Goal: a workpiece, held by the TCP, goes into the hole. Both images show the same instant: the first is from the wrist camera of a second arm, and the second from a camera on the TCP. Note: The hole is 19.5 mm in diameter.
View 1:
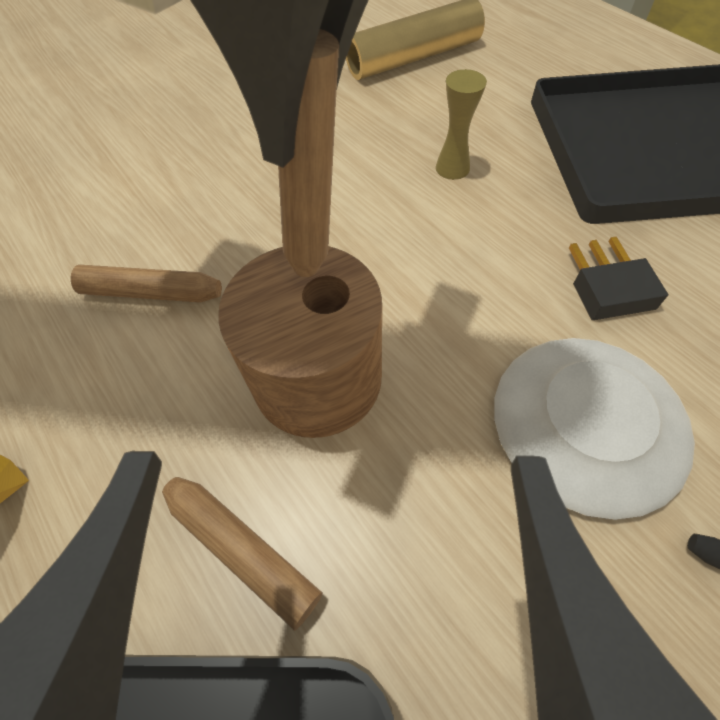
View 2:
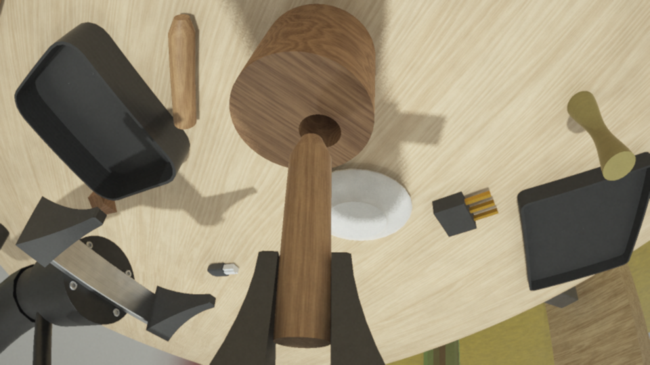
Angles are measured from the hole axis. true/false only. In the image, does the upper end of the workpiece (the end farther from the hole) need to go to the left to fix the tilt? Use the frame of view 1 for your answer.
true
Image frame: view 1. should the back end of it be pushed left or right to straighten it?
left
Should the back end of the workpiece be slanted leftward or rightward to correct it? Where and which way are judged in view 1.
It should be slanted leftward.
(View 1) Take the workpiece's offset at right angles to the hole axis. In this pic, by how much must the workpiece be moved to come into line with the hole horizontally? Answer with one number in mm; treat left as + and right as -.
-6.0 mm
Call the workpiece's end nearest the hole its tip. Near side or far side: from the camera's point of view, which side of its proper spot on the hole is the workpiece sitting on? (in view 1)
Far side
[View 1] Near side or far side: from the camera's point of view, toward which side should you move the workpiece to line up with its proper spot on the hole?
Near side
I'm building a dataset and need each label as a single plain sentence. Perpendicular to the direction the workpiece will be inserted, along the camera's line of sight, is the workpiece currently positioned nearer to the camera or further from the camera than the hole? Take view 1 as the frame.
It is positioned further from the camera.
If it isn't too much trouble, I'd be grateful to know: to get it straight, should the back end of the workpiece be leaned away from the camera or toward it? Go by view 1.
Toward
